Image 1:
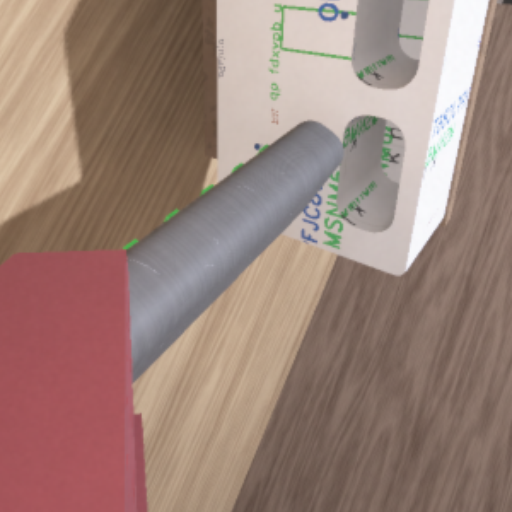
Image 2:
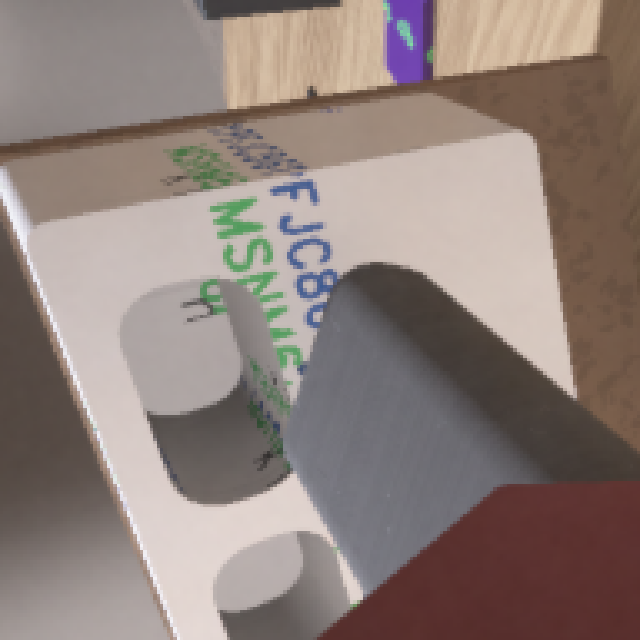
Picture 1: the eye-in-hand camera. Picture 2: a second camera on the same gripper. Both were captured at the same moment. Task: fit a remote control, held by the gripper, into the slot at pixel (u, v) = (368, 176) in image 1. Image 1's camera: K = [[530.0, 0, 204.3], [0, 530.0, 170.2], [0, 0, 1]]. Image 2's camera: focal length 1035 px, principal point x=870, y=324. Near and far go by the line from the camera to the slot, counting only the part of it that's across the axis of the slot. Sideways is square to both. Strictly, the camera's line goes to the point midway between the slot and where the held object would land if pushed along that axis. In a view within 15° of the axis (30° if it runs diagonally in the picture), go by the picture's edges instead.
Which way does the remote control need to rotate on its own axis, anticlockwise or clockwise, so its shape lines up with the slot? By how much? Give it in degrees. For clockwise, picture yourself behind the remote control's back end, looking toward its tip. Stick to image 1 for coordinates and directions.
Anticlockwise, 29°
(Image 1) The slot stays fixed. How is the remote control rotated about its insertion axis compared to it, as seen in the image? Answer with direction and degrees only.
clockwise 29 degrees
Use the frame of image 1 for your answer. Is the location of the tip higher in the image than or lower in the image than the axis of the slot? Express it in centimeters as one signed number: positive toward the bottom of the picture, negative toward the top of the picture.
-1.27
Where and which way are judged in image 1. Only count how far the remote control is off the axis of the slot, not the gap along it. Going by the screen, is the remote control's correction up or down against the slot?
The correction is down on the screen.
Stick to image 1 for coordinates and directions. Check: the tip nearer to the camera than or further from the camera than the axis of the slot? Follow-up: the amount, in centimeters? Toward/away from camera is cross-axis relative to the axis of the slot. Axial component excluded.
Further, 1.07 cm
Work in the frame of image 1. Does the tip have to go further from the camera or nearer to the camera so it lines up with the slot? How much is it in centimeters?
Nearer, 1.07 cm
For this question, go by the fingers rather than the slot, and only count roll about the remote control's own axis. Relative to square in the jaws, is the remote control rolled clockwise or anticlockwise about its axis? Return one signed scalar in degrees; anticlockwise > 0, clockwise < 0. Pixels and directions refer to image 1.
-29
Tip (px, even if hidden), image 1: x=300, y=169
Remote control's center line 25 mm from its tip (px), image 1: x=254, y=210
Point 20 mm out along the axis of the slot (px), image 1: x=336, y=206
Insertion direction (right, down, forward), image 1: [0.61, -0.35, 0.71]
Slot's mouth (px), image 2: x=217, y=395
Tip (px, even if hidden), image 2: x=362, y=370
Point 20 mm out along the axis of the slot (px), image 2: x=256, y=454
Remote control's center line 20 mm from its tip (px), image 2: x=407, y=424
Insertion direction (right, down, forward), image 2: [-0.67, -0.31, 0.68]
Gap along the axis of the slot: 0.66 cm
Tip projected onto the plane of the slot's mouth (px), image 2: x=347, y=354
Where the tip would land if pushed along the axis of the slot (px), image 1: x=311, y=161
